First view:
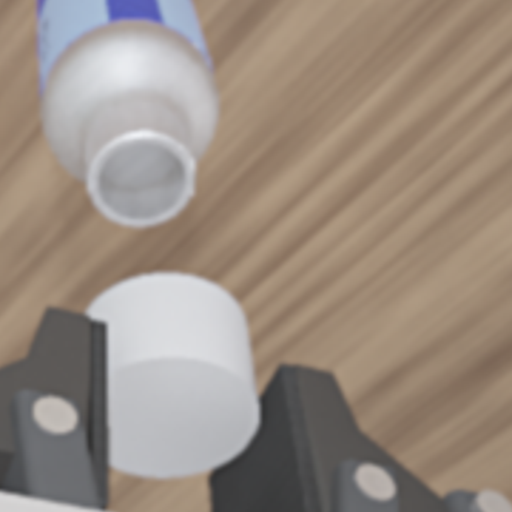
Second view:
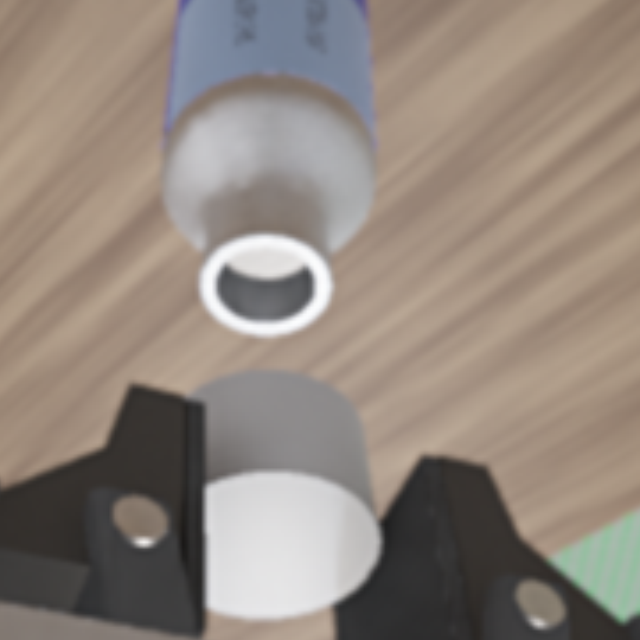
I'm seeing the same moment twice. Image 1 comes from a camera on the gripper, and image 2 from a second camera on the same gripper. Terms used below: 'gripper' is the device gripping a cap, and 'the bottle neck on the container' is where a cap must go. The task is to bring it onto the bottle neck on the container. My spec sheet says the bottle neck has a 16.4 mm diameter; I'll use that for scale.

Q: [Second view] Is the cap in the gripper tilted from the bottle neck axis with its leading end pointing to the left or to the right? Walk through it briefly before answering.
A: Leading end at (262, 444)
10 mm back along its center line: (266, 512)
If it were straight, that would be at (260, 517)
The difference has a component of 5.5 px to the right
At about 9.72 px/mm, that's 5.5 / 9.72 = 0.6 mm
Its back end leans asin(0.6 / 10) = 3° that way, so its leading end points to the left
So: Left
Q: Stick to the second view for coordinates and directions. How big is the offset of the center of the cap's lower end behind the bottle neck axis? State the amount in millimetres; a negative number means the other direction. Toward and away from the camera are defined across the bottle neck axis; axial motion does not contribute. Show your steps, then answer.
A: The second view: leading end at (262, 444), bottle neck at (265, 287)
The first view: leading end at (162, 336), bottle neck at (142, 182)
Let g be the gap along the axis, d the offset away from the second view's camera, and s the offset to the right in the second view
s ≈ 0.0 mm
In the second view it looks 16.8 mm out along the axis: 0.67 g + 0.74 d = 16.8
In the first view it looks 20.4 mm out along the axis: 0.53 g - 0.84 d - 0.12 s = 20.4
Solving: g = 30.6 mm, d = -5.0 mm
So: -5.0
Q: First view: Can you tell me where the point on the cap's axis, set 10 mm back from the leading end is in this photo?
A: (166, 391)
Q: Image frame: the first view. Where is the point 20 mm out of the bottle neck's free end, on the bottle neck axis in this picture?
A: (155, 259)
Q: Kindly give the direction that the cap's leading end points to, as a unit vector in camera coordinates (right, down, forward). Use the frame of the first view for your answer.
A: [0.00, -0.72, 0.70]
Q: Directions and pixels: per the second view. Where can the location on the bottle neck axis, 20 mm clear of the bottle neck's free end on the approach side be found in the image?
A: (262, 403)
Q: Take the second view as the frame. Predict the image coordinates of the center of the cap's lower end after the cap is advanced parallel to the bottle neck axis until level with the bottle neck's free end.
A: (266, 257)
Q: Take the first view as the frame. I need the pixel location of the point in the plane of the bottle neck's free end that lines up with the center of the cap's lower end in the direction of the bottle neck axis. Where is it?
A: (141, 209)
